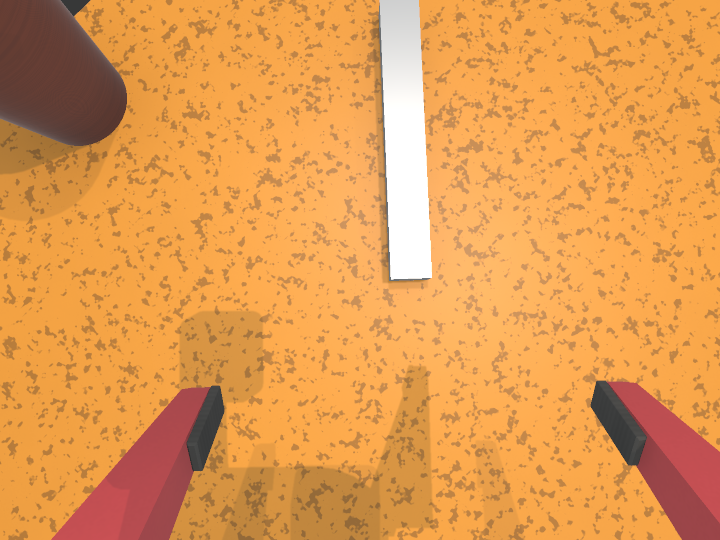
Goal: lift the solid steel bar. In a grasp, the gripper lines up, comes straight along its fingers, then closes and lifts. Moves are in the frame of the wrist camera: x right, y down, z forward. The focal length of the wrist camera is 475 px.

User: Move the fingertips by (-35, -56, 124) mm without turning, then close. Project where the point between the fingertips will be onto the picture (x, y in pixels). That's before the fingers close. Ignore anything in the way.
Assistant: (311, 216)

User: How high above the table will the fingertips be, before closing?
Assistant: 11 mm

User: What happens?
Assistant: A finger hits the solid steel bar on the way in.

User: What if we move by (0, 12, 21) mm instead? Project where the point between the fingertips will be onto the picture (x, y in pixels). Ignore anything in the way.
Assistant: (400, 418)

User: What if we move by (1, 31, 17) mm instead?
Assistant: (403, 491)
